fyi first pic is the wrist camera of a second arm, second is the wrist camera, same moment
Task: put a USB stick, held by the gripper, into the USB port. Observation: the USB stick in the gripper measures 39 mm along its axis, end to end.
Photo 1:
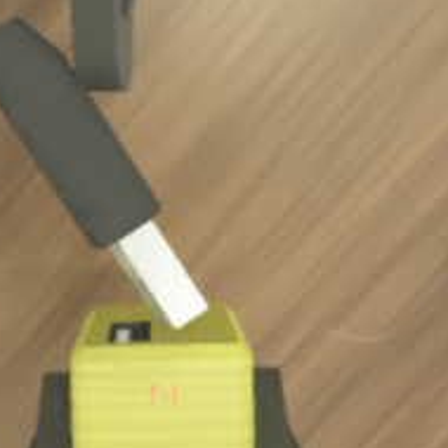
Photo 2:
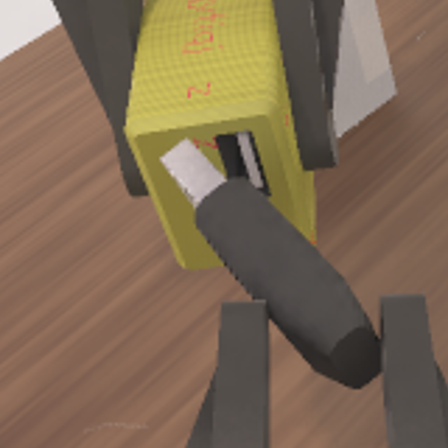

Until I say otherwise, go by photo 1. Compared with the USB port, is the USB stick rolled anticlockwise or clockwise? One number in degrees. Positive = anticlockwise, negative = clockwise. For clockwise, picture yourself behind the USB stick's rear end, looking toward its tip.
11
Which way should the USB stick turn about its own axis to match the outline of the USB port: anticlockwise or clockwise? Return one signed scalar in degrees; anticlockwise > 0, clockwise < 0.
-11
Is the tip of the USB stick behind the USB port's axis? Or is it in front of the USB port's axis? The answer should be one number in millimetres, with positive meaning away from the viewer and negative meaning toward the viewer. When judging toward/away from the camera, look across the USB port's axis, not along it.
-2.0
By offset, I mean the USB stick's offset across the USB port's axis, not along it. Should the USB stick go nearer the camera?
No
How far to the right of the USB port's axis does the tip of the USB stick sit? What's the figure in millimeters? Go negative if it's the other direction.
6.3
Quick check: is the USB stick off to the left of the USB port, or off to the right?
It's off to the right.
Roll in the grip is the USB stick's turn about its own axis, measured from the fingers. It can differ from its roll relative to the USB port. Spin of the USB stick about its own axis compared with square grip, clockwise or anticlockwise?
anticlockwise
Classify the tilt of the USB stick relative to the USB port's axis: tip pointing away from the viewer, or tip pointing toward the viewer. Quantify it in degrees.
0 deg
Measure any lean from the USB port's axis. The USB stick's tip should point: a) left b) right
a
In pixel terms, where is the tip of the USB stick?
(182, 314)
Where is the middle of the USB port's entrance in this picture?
(130, 331)
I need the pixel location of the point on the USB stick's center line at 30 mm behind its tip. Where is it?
(40, 98)
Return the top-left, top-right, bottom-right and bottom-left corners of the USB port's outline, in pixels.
(111, 321), (151, 320), (150, 341), (106, 342)
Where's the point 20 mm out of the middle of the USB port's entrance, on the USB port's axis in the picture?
(125, 164)
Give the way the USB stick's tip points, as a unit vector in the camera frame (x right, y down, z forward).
[0.54, 0.83, 0.10]
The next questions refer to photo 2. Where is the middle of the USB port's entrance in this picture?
(243, 167)
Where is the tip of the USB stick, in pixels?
(192, 175)
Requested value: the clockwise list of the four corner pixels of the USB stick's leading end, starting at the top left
(158, 158), (186, 136), (224, 191), (197, 212)
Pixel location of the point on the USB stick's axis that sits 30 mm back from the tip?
(316, 311)
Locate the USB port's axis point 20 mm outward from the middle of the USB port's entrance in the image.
(239, 282)
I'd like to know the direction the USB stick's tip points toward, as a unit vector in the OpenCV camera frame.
[-0.55, -0.49, 0.68]
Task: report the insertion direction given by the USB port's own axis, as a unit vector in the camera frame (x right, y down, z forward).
[-0.04, -0.67, 0.74]
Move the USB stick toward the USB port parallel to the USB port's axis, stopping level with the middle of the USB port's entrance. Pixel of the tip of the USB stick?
(193, 163)
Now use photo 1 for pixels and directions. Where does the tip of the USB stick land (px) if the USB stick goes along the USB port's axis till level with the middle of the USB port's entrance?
(182, 333)
